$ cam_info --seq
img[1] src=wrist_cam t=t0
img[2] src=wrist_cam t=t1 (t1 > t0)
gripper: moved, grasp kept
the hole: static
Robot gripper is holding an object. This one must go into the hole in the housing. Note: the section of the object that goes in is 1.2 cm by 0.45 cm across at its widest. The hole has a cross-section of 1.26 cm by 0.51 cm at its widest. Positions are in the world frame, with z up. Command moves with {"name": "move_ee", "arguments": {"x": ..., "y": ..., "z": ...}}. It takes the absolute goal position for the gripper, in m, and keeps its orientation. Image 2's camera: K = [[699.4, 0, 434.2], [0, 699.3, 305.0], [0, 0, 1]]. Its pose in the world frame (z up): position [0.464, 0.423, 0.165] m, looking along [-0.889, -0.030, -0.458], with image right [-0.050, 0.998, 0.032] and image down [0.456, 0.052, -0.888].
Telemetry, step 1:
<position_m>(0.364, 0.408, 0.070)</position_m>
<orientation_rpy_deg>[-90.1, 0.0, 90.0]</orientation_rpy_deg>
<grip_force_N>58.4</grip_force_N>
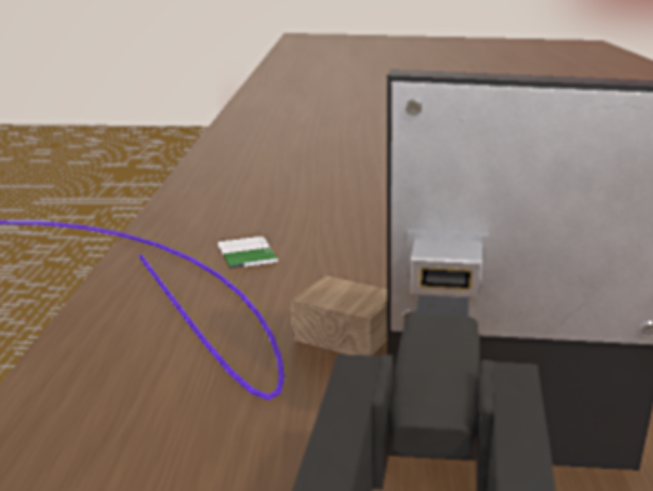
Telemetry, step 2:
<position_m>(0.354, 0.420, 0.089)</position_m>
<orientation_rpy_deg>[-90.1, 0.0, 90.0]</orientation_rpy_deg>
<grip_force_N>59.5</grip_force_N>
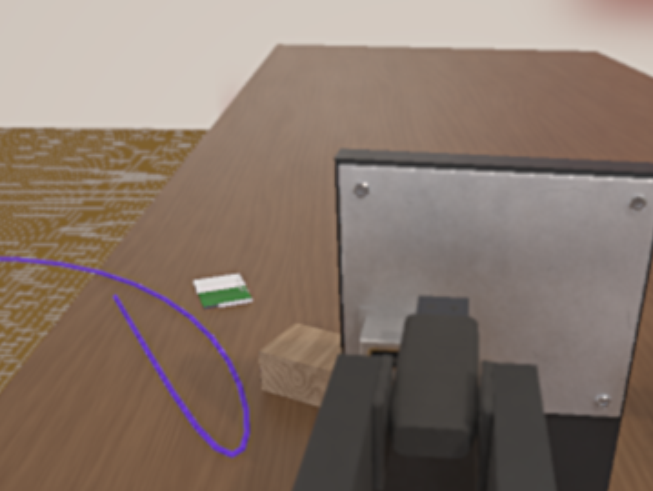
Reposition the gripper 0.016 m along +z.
{"name": "move_ee", "arguments": {"x": 0.354, "y": 0.420, "z": 0.105}}
